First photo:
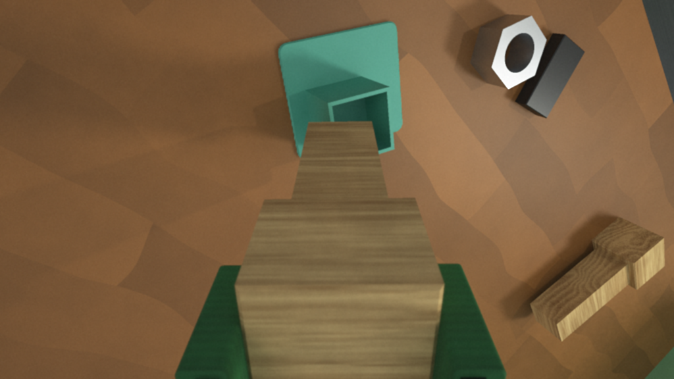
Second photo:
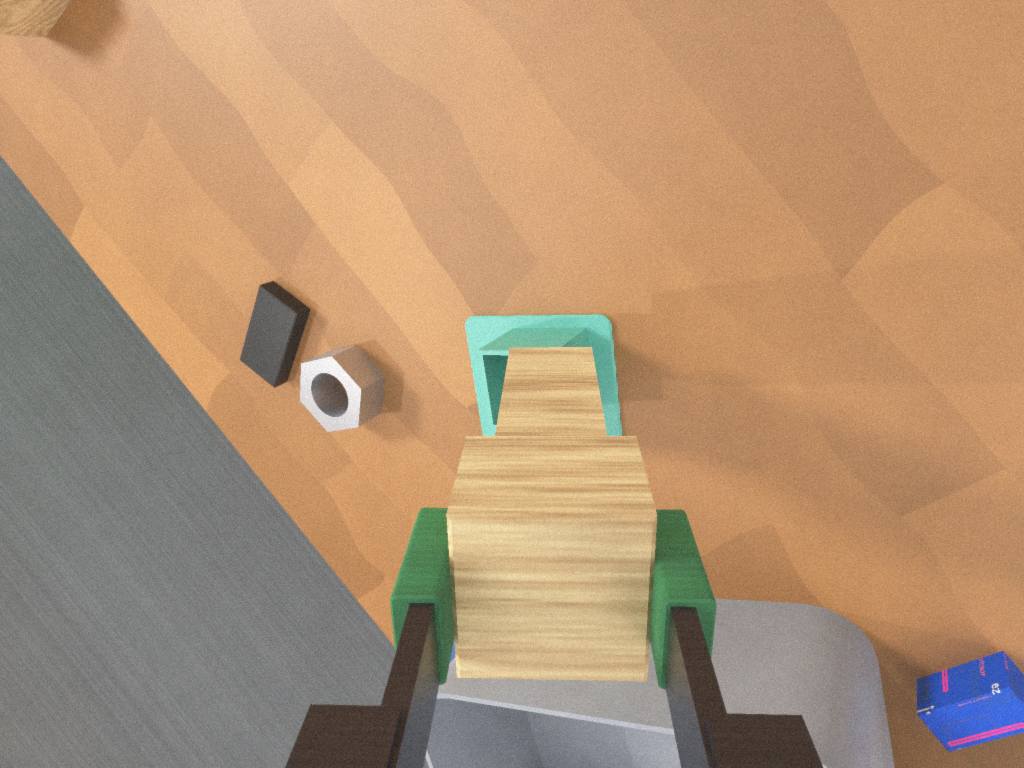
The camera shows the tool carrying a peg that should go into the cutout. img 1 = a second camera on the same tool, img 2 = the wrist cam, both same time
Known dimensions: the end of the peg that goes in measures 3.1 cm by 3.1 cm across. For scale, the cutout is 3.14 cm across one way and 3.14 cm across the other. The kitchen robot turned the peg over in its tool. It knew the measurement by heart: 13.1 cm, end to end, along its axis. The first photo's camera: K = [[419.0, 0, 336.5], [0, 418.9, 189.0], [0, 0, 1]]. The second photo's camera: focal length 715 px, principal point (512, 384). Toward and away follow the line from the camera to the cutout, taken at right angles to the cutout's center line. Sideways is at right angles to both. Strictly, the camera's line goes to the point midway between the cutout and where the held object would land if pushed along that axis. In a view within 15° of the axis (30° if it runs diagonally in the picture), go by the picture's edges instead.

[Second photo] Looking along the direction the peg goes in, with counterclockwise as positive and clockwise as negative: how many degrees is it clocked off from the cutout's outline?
-7°
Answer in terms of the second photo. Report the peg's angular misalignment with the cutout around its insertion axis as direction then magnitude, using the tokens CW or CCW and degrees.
CW 7
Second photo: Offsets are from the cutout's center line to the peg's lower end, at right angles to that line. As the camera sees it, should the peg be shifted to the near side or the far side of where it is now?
the far side
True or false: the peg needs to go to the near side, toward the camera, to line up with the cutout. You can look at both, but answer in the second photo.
False
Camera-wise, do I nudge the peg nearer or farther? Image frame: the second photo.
farther
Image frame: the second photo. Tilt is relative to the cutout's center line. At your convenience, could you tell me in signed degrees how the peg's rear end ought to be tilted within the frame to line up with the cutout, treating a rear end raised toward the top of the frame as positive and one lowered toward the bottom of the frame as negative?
+16°
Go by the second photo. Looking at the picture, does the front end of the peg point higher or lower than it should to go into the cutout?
higher
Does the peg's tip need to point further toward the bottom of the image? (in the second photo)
Yes
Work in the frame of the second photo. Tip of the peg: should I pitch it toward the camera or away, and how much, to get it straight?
Toward, 19°
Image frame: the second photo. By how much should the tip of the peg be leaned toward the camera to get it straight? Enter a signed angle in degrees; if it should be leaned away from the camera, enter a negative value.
19°
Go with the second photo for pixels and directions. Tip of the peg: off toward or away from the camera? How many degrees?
Away, 19°
